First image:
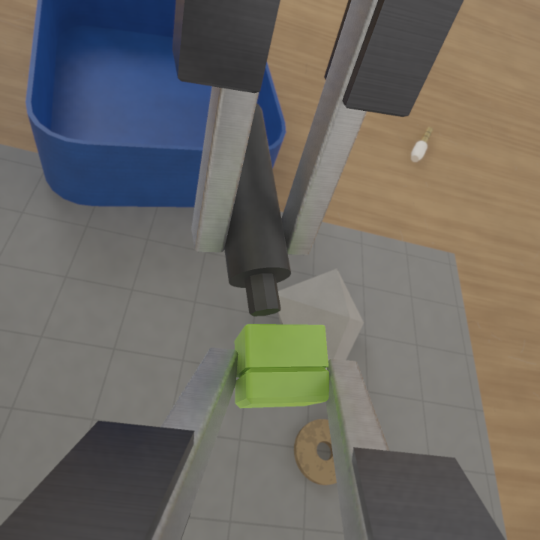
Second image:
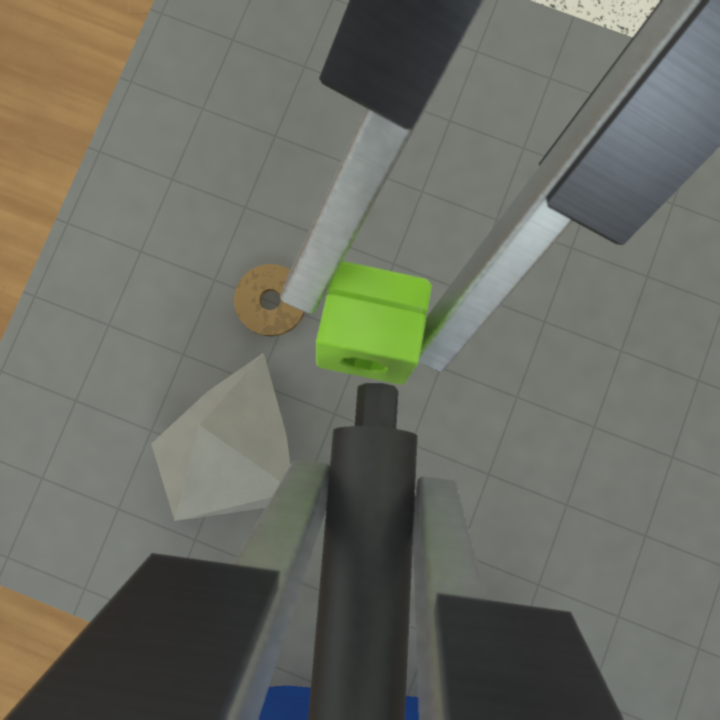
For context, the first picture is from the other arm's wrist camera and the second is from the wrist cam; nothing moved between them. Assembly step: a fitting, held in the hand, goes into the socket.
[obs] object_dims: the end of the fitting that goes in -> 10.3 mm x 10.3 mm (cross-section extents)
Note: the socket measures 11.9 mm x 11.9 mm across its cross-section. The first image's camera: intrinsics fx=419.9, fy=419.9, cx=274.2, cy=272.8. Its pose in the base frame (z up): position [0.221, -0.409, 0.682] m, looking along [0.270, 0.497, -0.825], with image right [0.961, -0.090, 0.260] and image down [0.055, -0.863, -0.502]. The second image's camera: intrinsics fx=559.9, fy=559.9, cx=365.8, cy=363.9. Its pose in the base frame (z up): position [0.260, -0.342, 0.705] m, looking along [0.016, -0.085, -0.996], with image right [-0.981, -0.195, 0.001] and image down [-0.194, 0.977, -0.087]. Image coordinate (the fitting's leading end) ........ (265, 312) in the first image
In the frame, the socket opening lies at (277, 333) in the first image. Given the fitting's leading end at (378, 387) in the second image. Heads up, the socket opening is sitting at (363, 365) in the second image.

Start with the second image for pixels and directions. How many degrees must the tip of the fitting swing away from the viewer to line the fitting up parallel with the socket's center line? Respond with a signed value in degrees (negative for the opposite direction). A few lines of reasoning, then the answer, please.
If it were straight, the fitting would be seen about 77° from end-on
It's seen about 77° from end-on
Its tail end leans 77 - 77 = 0°
So: 0
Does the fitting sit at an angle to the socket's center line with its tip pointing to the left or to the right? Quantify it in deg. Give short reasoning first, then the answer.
Tip at (378, 387)
50 mm back along its center line: (365, 587)
If it were straight, that would be at (339, 583)
The difference has a component of 25.3 px to the right
At about 4.12 px/mm, that's 25.3 / 4.12 = 6.1 mm
Its tail end leans asin(6.1 / 50) = 7° that way, so its tip points to the left
So: 7° left
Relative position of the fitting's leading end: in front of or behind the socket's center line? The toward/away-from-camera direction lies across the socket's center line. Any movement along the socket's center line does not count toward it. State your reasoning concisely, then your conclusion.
The second image: tip at (378, 387), socket at (363, 365)
The first image: tip at (265, 312), socket at (277, 333)
Let g be the gap along the axis, d the offset away from the second image's camera, and s the offset to the right in the second image
s ≈ 5.1 mm
In the second image it looks 4.9 mm out along the axis: 0.97 g + 0.25 d = 4.9
In the first image it looks 7.1 mm out along the axis: 0.98 g - 0.2 d + 0.06 s = 7.1
Solving: g = 6.1 mm, d = -4.1 mm
So: In front
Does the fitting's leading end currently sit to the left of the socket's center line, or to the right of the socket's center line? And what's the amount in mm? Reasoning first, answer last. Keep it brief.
Tip at (378, 387), socket at (363, 365)
Gap along the axis ≈ 6.1 mm
Pushed straight in, it lands at (382, 365)
Its miss has a component of 18.6 px to the right
Scale that way ≈ 3.66 px/mm
Offset = 18.6 / 3.66 = 5.1 mm
So: 5.1 mm right
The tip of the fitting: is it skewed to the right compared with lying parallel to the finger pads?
No
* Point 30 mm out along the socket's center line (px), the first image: (273, 253)
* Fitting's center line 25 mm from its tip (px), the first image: (255, 245)
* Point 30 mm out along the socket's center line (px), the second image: (341, 473)
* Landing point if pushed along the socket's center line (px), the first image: (266, 330)
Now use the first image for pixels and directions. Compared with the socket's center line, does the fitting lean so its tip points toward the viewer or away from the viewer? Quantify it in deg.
3° away
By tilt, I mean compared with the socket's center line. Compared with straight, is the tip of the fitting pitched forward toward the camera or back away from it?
The tip is pitched back away from the camera.
